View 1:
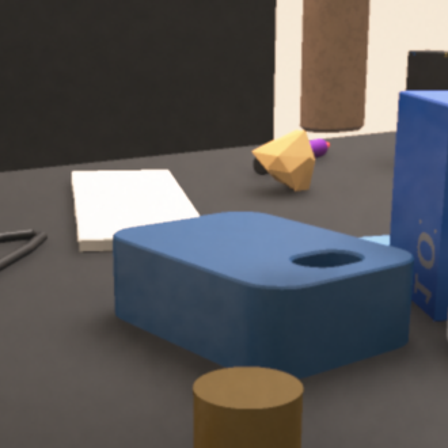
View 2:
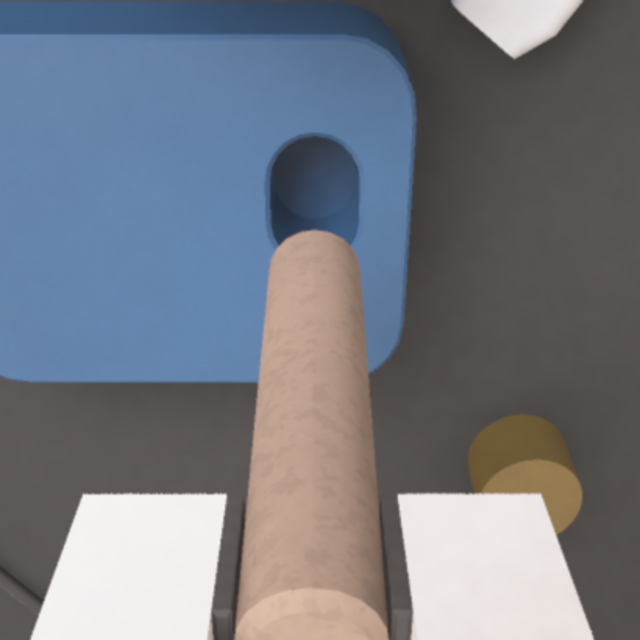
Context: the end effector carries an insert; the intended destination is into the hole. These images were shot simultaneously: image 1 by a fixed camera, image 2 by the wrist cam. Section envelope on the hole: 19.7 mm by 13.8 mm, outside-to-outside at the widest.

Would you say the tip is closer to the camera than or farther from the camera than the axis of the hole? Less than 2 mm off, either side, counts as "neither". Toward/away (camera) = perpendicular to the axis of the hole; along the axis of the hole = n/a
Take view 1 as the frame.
neither
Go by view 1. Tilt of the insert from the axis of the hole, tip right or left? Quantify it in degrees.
0 deg
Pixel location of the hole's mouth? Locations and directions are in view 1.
(327, 258)
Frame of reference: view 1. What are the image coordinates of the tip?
(332, 130)
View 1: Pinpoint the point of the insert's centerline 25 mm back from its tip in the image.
(335, 23)
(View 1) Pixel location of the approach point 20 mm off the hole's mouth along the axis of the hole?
(330, 180)
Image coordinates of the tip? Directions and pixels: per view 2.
(314, 293)
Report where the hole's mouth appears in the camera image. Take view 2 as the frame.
(314, 204)
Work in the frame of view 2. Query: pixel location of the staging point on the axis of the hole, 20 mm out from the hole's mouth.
(315, 255)
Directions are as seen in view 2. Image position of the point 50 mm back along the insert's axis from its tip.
(312, 529)
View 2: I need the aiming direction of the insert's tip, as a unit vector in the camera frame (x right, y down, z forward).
[0.01, -0.63, 0.77]
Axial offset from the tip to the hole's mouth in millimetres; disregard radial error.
32.3 mm
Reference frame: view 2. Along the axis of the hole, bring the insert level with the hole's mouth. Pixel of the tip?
(314, 204)
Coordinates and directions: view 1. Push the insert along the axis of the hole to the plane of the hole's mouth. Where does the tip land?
(327, 258)
